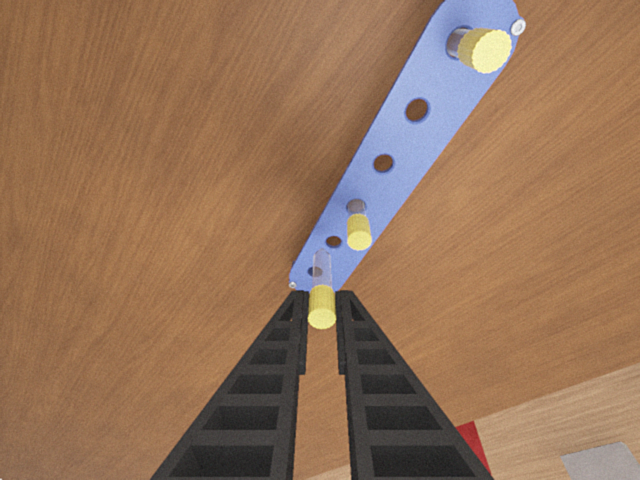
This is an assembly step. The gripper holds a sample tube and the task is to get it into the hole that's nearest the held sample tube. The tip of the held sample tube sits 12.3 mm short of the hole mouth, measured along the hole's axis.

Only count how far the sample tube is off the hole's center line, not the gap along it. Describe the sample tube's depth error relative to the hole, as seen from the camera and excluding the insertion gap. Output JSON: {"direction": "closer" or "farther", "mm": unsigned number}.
{"direction": "closer", "mm": 5.0}

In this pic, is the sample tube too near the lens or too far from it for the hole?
Too near

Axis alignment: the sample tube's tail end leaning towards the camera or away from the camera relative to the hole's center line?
Towards

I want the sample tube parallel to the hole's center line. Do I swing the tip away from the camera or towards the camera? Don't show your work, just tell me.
Towards

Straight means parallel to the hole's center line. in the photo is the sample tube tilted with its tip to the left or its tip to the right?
left

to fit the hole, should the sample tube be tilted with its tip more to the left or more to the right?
right
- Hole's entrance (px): [333, 243]
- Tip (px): [322, 249]
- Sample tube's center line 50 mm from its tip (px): [322, 315]
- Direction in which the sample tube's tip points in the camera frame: [0.00, -0.51, 0.86]
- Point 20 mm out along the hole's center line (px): [333, 266]
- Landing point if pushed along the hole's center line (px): [322, 235]
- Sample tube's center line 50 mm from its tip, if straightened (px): [317, 326]
